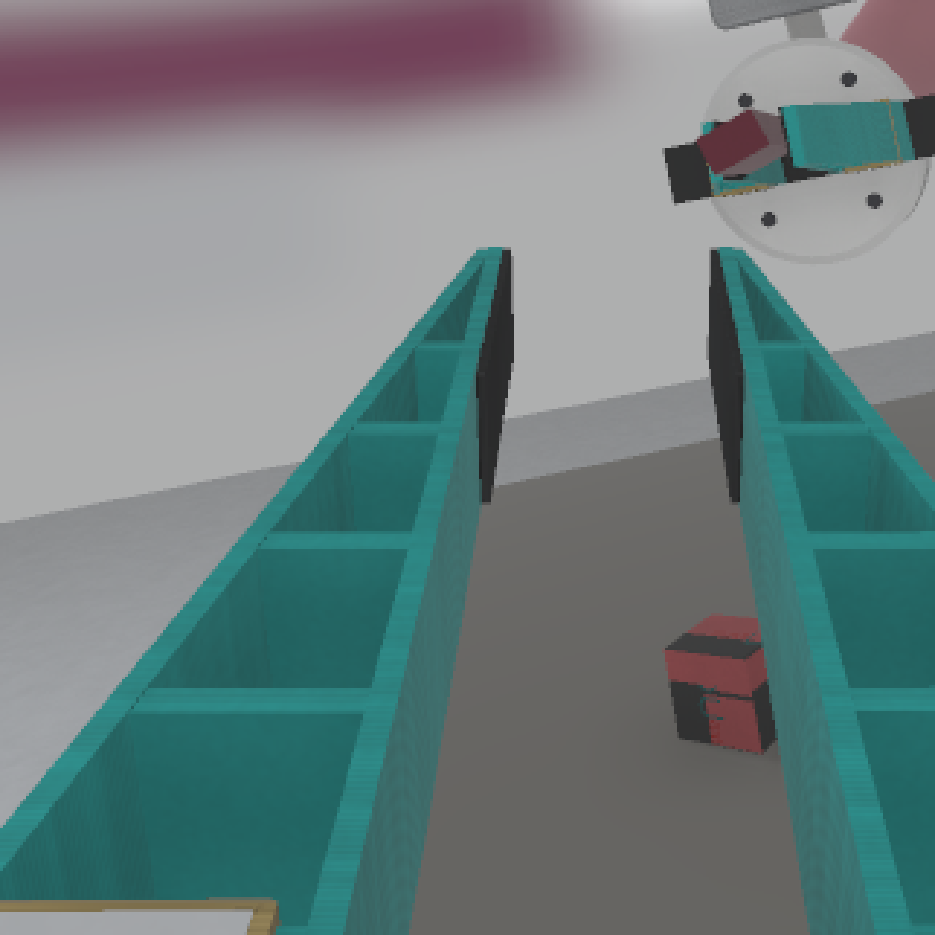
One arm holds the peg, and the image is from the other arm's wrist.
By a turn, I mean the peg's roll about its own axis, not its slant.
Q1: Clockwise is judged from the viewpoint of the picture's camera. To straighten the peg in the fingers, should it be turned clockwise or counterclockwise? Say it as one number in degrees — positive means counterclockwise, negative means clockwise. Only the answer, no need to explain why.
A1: -18
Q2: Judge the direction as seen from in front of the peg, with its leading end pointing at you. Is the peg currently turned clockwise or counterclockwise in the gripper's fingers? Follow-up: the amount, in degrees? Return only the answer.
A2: counterclockwise, 18°
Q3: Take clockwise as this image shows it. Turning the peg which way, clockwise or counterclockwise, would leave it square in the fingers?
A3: clockwise
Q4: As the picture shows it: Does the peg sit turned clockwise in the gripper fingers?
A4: no
